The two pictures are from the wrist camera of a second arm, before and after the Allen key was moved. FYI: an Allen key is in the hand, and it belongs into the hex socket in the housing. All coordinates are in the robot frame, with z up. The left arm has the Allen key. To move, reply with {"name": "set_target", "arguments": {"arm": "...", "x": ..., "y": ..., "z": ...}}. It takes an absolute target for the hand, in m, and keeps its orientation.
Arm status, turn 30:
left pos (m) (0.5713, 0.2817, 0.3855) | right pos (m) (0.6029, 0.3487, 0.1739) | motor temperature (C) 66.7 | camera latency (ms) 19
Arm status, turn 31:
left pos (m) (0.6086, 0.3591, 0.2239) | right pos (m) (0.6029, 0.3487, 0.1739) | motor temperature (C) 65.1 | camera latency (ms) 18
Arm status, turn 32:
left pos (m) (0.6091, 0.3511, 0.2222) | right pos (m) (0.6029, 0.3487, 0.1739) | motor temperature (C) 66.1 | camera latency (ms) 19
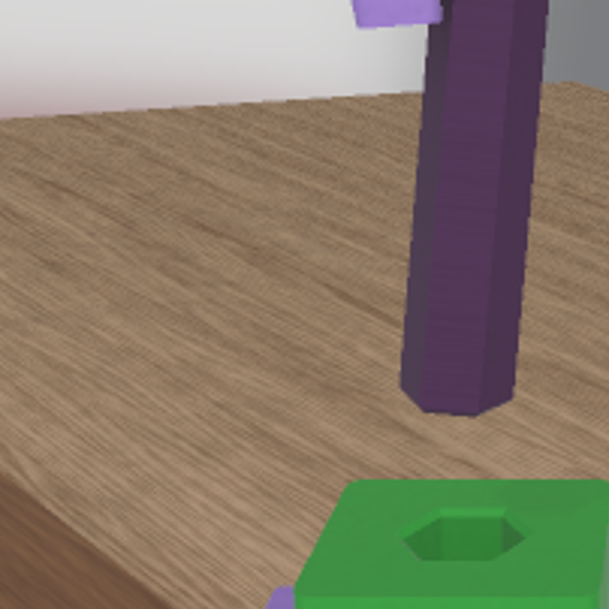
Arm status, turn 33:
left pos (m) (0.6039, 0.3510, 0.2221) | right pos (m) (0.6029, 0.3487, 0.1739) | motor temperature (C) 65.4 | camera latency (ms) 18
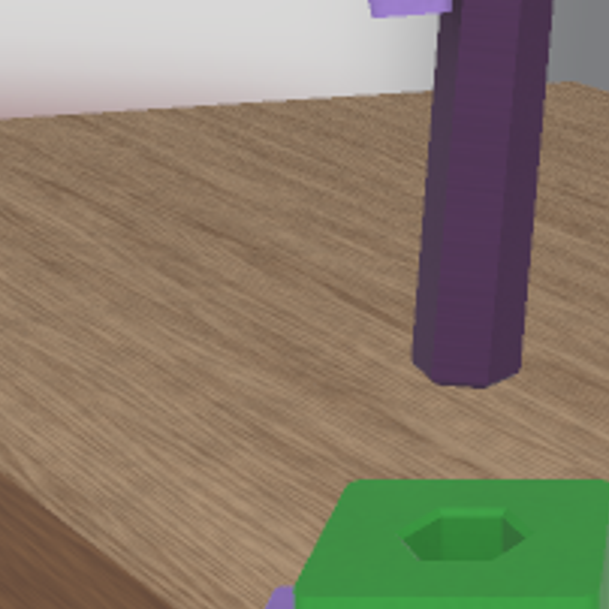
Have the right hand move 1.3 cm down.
{"name": "set_target", "arguments": {"arm": "right", "x": 0.6029, "y": 0.3487, "z": 0.1609}}

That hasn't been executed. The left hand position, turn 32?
(0.6091, 0.3511, 0.2222)

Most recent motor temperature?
65.4 C
